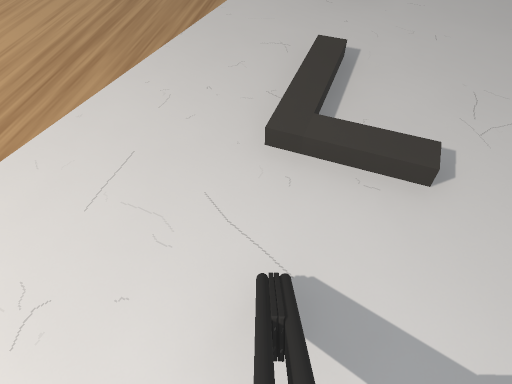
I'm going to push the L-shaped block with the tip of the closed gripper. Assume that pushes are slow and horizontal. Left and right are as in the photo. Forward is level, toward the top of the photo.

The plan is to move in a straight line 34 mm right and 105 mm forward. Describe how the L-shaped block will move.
It slides along with almost no turn.

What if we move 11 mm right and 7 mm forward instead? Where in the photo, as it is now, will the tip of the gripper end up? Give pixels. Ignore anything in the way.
(302, 271)

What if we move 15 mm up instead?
(274, 268)
